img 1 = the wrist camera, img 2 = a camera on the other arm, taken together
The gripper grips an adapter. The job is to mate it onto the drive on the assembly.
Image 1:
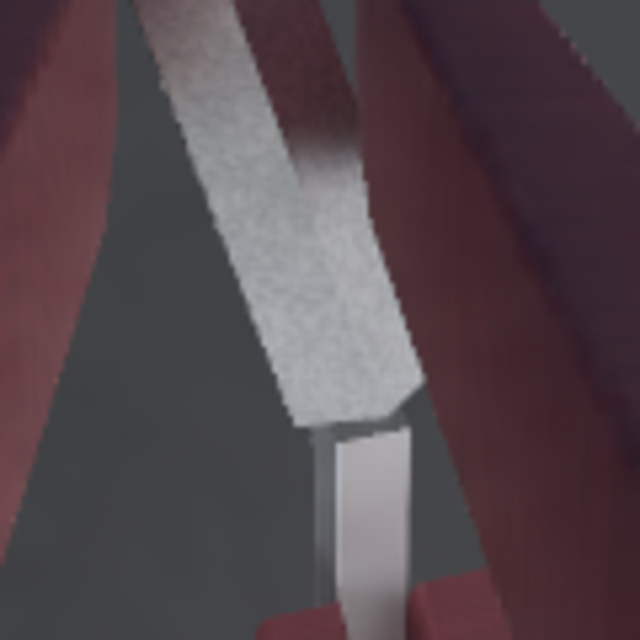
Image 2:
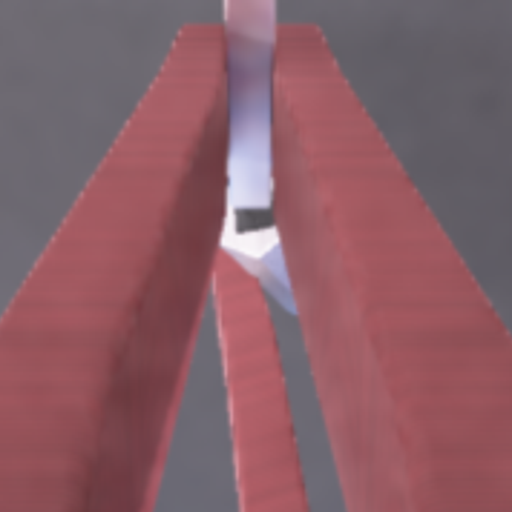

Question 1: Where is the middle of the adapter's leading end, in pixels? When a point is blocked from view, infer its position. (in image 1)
[361, 370]

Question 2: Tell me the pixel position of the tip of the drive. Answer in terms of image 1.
[361, 411]

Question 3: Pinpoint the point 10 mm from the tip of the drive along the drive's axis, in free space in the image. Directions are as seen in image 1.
[361, 303]

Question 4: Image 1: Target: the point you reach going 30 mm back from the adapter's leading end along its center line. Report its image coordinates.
[237, 39]

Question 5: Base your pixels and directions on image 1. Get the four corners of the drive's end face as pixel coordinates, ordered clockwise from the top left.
[311, 395], [383, 381], [412, 428], [337, 443]

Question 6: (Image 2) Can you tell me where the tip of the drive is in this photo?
[250, 189]

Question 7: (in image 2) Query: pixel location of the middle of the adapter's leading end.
[253, 211]

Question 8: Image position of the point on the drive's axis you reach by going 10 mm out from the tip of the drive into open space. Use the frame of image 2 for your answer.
[250, 218]

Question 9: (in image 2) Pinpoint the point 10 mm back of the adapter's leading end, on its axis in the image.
[270, 230]

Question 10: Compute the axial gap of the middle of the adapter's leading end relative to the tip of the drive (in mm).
5 mm

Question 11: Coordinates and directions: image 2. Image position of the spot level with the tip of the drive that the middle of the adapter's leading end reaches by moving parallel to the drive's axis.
[253, 196]

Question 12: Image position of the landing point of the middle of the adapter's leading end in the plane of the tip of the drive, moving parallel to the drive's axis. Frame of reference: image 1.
[361, 423]

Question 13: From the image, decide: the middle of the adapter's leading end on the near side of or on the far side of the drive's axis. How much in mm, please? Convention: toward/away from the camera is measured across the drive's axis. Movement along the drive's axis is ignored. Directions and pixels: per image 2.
Near side, 1 mm

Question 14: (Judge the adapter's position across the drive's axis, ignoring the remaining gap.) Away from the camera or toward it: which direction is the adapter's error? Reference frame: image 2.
Toward the camera.

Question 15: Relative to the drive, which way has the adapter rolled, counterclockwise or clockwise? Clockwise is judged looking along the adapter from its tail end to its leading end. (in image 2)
Clockwise

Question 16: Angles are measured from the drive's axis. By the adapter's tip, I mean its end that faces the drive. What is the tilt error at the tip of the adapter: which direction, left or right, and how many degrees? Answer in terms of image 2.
Left, 17°

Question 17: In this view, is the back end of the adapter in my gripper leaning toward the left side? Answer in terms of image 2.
No

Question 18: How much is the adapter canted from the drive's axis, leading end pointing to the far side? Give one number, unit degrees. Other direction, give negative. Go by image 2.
-8

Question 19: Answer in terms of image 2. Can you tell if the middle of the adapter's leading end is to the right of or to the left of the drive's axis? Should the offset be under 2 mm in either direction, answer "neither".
neither

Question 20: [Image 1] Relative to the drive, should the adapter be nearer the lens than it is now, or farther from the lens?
Farther
